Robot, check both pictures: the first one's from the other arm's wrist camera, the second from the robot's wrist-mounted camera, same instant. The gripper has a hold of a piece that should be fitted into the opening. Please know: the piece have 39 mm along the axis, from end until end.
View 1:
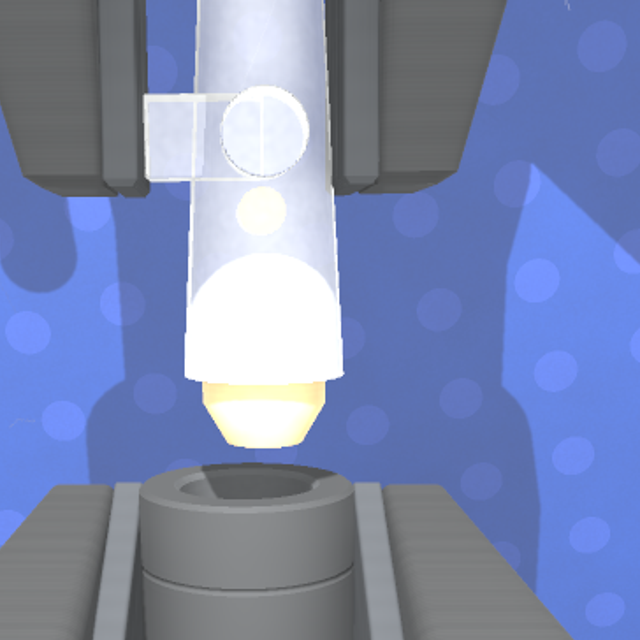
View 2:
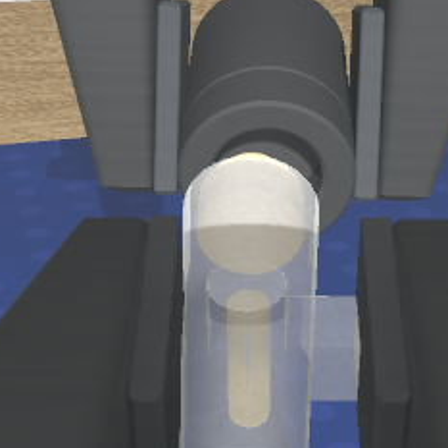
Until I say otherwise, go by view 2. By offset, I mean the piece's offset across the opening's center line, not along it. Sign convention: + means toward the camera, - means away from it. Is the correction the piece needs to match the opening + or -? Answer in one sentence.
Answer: The correction is -.
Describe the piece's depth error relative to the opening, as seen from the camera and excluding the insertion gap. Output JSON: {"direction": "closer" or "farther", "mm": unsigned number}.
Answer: {"direction": "closer", "mm": 2.9}
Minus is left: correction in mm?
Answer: 1.5 mm
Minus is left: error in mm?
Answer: -1.5 mm
